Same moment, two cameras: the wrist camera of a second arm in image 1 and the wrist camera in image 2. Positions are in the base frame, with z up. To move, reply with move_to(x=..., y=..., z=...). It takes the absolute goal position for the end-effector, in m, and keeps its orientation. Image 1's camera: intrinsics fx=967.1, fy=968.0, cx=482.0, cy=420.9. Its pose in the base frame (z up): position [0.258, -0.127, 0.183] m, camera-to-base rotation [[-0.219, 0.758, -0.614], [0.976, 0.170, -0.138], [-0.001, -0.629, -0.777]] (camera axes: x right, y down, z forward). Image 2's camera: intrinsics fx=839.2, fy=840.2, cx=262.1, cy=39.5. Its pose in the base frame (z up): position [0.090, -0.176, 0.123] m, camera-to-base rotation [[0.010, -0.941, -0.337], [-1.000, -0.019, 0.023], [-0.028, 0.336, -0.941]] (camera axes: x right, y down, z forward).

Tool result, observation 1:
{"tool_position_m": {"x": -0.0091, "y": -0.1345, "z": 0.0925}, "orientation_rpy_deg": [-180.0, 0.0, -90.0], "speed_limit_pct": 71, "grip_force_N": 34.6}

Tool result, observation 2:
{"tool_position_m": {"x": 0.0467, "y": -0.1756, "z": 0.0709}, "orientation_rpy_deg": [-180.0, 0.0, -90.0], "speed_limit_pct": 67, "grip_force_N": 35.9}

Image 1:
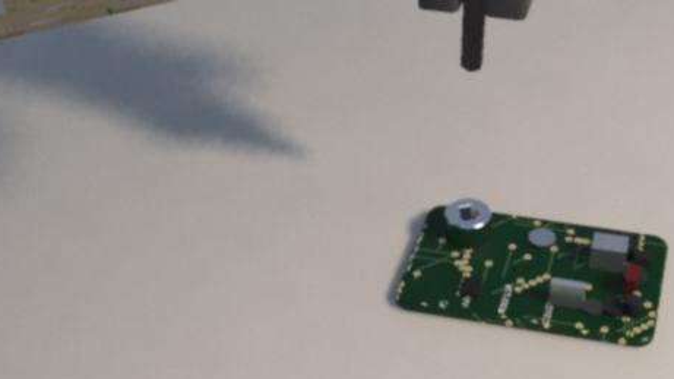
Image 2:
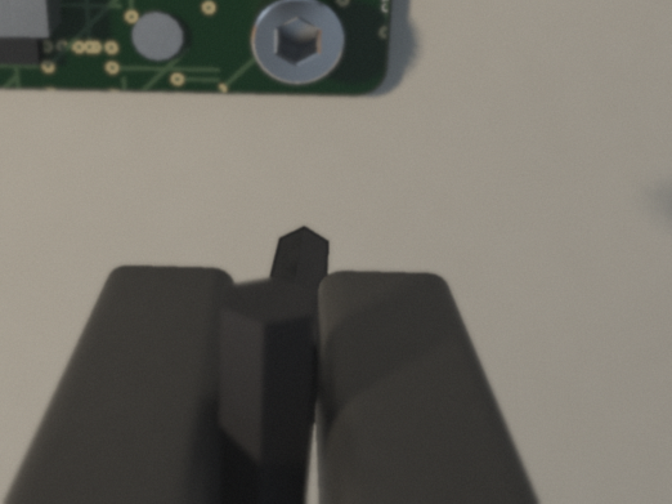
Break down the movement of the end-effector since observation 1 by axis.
{"x": 0.0558, "y": -0.0411, "z": -0.0216}
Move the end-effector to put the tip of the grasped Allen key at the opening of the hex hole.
move_to(x=0.0543, y=-0.1752, z=0.0308)
